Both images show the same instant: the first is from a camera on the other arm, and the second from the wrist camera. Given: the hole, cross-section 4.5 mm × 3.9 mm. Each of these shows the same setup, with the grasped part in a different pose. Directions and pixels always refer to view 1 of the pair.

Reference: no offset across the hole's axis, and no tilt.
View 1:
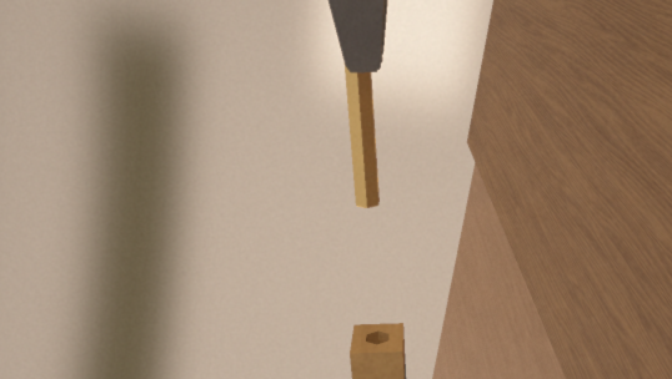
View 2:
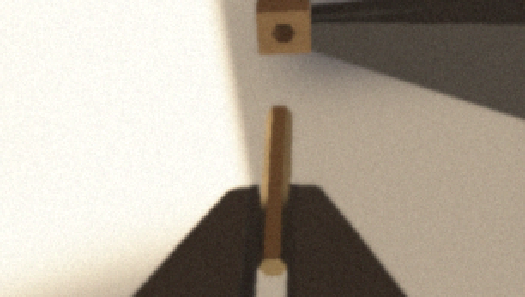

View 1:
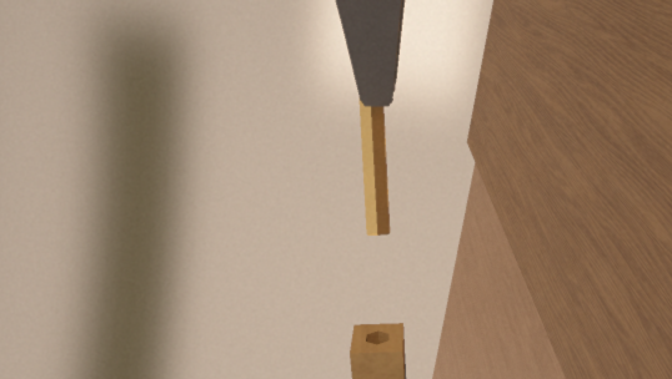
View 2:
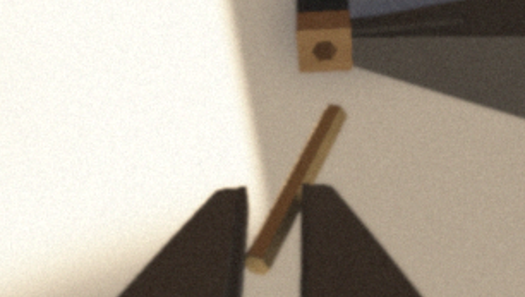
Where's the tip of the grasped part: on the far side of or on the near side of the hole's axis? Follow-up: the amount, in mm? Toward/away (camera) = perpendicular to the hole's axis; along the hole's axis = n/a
Near side, 2 mm
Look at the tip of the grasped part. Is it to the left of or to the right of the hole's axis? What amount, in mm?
Right, 1 mm
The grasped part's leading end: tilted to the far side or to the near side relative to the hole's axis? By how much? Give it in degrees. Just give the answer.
Near side, 20 deg
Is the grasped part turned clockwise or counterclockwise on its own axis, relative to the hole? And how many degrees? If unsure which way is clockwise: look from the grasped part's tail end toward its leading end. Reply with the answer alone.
Clockwise, 1 deg
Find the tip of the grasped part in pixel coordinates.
(378, 234)
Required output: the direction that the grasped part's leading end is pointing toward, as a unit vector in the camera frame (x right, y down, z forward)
[0.04, 0.99, 0.15]
